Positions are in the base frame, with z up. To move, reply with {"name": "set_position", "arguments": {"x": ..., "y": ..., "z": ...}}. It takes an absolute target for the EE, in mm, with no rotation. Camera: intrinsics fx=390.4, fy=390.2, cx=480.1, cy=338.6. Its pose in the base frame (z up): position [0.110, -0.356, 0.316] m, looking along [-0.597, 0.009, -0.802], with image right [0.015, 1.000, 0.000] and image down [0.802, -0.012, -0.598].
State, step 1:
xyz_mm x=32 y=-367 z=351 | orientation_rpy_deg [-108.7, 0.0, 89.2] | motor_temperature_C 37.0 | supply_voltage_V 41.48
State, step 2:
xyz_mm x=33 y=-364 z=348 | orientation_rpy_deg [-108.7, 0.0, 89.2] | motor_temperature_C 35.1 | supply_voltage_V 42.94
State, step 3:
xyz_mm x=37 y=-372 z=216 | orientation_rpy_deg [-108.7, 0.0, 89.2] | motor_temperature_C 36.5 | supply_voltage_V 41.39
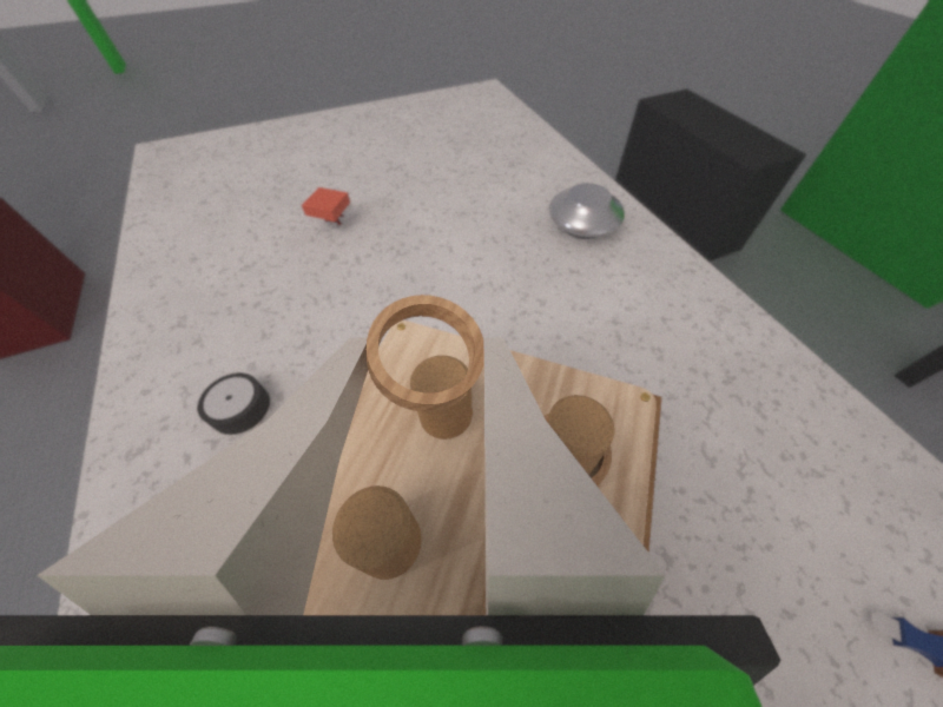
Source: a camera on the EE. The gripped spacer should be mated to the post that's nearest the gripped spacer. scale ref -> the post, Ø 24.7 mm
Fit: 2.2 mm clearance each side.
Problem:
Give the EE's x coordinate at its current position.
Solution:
37

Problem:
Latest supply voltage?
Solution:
41.39 V

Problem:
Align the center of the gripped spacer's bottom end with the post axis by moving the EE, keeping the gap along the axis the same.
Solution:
{"name": "set_position", "arguments": {"x": 26, "y": -370, "z": 216}}

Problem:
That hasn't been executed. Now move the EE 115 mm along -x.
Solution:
{"name": "set_position", "arguments": {"x": -78, "y": -372, "z": 216}}
